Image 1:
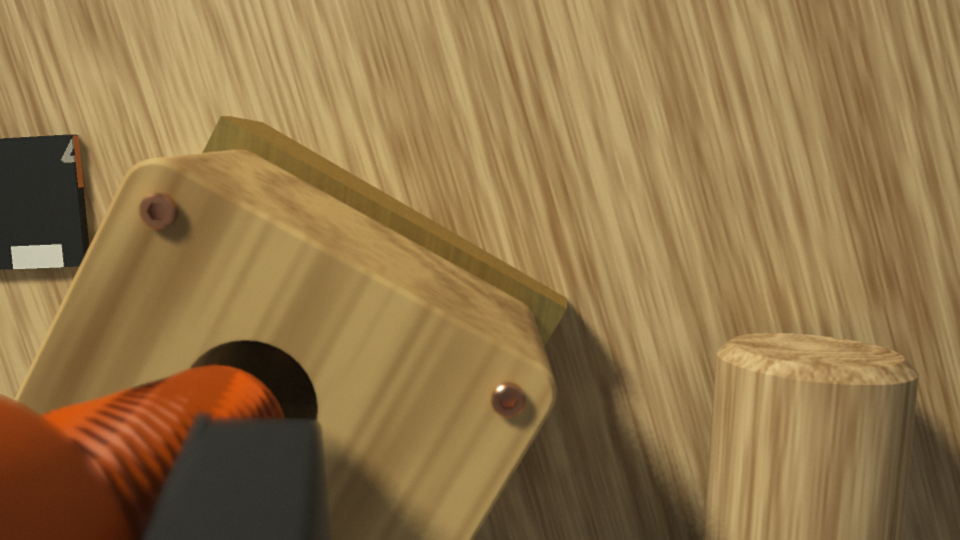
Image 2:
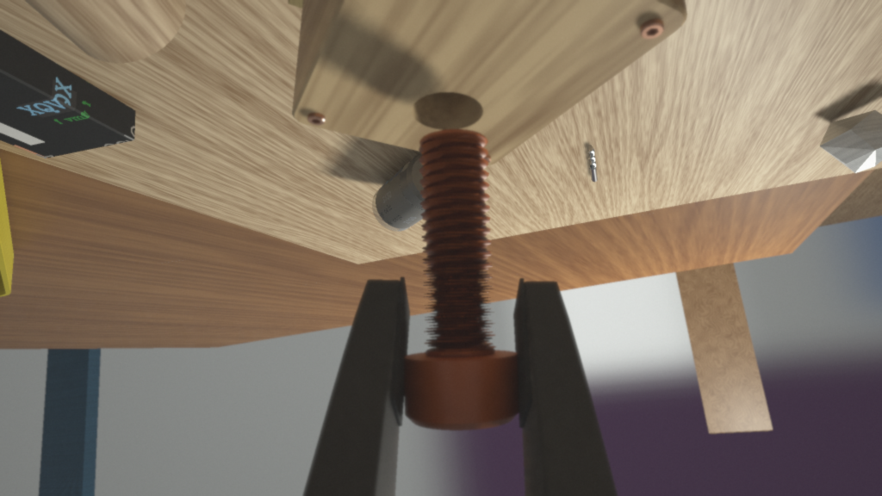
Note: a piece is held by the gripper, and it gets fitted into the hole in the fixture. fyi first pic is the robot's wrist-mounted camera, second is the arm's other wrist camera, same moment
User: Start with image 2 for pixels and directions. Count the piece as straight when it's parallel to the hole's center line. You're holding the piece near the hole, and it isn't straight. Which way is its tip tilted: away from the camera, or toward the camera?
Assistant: toward
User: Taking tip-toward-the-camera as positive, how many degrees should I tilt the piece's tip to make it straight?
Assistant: -10.2 degrees
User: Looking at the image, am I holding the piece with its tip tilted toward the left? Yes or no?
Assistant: Yes
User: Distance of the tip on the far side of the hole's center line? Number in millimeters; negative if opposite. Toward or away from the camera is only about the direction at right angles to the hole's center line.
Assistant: -1
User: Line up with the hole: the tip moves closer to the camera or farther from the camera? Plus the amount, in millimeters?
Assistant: 1 mm farther
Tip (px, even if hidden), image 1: (218, 434)
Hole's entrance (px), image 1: (248, 407)
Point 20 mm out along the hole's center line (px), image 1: (193, 477)
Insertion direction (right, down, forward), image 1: [-0.01, -0.17, 0.99]
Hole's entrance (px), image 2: (447, 112)
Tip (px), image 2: (453, 139)
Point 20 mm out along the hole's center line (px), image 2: (447, 191)
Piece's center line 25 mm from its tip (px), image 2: (456, 248)
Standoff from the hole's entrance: 7 mm
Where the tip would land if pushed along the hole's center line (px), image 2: (453, 110)
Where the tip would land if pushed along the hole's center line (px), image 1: (237, 411)
